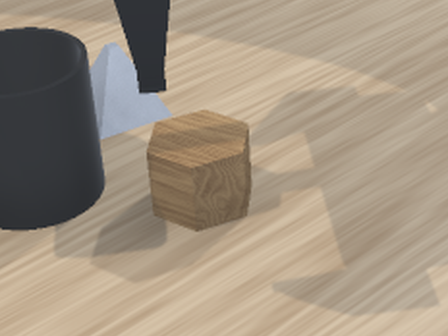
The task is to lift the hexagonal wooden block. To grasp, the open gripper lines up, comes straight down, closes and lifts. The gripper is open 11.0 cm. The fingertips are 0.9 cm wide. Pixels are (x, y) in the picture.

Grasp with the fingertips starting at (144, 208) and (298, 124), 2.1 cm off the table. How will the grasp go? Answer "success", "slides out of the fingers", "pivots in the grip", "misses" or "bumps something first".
success
